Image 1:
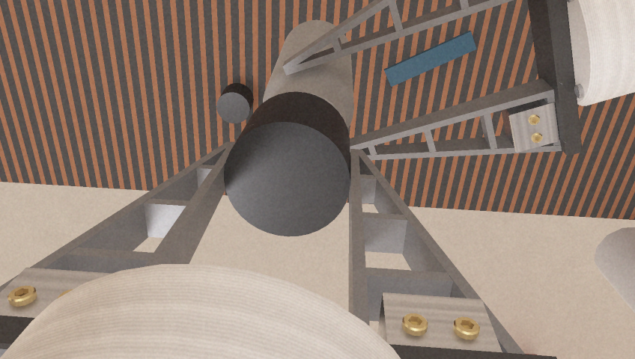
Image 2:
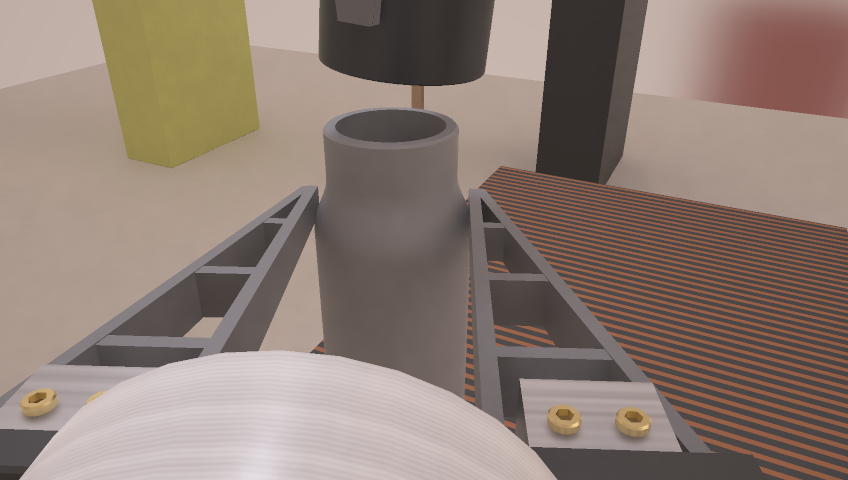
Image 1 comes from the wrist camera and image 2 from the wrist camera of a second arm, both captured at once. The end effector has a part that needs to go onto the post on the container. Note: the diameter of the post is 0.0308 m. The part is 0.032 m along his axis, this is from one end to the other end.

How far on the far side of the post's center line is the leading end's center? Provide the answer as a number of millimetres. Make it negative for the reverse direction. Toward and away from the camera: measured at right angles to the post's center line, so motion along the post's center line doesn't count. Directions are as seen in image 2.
0.3
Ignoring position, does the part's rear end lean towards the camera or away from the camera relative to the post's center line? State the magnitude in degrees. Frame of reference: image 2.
towards, 1°
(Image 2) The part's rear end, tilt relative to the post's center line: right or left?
right
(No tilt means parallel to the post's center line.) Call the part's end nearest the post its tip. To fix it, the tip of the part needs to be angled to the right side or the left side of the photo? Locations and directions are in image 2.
It needs to be angled to the right side.
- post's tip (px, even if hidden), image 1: (304, 132)
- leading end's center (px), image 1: (297, 142)
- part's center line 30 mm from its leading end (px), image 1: (287, 179)
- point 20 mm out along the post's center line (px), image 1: (300, 157)
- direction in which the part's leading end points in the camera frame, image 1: [0.06, -0.42, 0.90]
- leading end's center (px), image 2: (402, 63)
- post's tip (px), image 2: (391, 124)
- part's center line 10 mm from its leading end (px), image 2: (406, 15)
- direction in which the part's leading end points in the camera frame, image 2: [-0.09, 0.88, 0.47]
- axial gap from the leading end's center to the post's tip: 13.6 mm
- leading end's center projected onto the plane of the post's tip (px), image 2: (403, 124)
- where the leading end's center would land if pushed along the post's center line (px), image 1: (300, 126)
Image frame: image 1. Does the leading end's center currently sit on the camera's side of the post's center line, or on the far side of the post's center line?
camera's side
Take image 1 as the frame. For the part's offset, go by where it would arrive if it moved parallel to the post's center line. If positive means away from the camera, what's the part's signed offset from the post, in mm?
-2.1 mm
